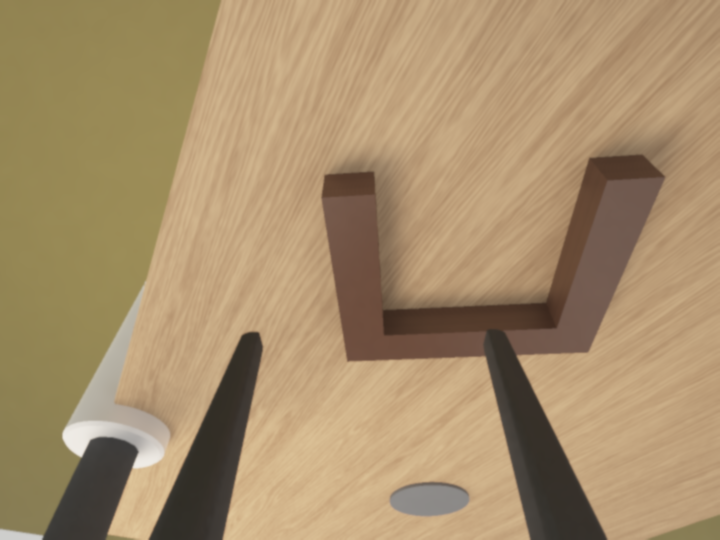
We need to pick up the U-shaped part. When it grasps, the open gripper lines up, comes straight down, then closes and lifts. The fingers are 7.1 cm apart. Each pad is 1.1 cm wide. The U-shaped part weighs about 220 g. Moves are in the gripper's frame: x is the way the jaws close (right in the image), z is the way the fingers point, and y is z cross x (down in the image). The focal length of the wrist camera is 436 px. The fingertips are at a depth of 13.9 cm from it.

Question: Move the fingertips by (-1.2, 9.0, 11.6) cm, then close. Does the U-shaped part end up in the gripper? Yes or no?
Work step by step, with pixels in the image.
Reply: Open fingertips: (299, 289) and (408, 287)
Their height above the table: 0.7 cm
Way in: clear.
The fingers overlap it by 1.7 cm from their tips.
Width at the pads: 2.7 cm
Once gripped, the pads press on it head-on.
Weight: about 220 g
Center of mass: (469, 292), 6.8 cm horizontally from the middle of where it's gripped
The pads can hold that.
Answer: Yes
